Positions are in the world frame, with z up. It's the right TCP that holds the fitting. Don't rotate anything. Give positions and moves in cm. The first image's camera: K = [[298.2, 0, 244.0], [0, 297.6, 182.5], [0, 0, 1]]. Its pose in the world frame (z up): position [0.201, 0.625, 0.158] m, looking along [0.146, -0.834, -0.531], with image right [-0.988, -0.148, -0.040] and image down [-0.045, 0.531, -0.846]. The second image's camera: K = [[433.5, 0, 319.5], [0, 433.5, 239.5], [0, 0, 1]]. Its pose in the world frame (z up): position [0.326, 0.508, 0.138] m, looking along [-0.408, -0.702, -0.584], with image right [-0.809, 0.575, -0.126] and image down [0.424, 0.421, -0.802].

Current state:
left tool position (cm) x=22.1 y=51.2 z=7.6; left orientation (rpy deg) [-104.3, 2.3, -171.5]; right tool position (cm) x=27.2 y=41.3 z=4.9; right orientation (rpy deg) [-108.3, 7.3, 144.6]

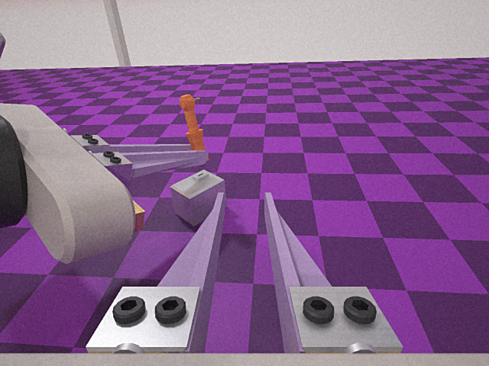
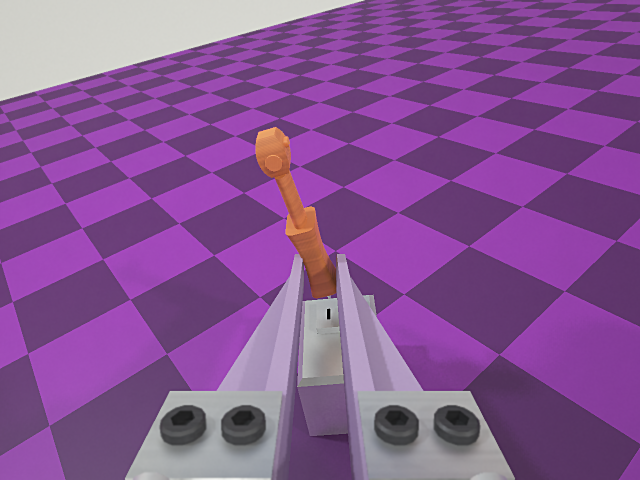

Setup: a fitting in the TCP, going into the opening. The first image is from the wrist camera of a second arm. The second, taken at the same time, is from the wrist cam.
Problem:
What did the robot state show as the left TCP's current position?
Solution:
x=22.1 y=51.2 z=7.6
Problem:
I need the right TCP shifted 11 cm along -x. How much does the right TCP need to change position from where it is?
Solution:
x=-11.0 y=0.0 z=0.0
